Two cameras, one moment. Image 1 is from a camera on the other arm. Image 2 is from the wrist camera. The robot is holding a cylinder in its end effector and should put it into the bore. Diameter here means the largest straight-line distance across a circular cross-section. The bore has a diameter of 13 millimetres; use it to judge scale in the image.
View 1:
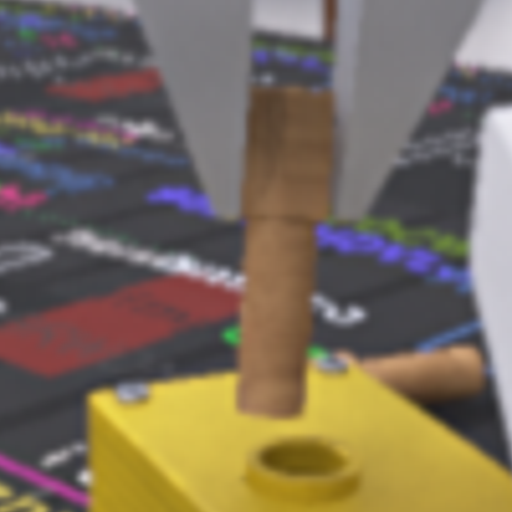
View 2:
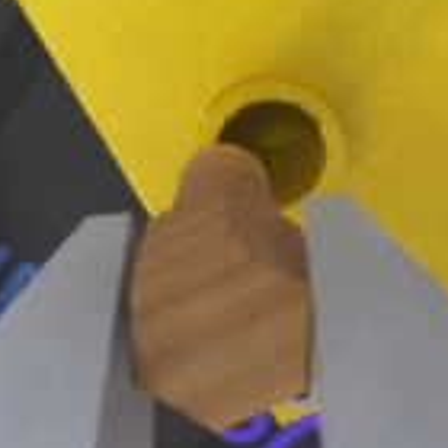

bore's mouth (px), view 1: (303, 457)
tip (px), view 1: (270, 412)
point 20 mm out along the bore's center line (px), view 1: (309, 327)
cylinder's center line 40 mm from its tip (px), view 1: (287, 131)
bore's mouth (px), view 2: (270, 157)
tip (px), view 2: (222, 190)
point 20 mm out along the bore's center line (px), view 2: (271, 238)
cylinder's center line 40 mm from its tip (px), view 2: (222, 312)
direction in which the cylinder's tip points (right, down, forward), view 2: [0.00, -0.42, 0.91]
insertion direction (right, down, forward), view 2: [0.03, -0.60, 0.80]
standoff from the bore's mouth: 7 mm
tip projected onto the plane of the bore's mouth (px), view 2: (225, 164)
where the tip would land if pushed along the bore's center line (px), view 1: (268, 458)
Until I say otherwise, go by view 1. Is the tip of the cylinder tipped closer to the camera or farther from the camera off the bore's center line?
closer
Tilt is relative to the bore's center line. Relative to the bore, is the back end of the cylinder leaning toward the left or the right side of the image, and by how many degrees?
Toward the right side, 2 degrees
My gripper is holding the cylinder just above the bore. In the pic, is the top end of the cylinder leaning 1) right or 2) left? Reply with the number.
1
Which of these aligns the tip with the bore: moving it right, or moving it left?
right
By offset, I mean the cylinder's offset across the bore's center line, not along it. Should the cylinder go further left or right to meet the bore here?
right
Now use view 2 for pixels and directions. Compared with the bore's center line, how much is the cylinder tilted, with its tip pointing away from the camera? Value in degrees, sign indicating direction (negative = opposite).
+12
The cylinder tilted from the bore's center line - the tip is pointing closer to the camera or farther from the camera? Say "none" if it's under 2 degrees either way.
farther
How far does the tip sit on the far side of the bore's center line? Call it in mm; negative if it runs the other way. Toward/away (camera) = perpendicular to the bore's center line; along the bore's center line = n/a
+1
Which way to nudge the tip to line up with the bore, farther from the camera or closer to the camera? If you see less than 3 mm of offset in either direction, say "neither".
neither
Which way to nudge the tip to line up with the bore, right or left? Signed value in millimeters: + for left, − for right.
-5
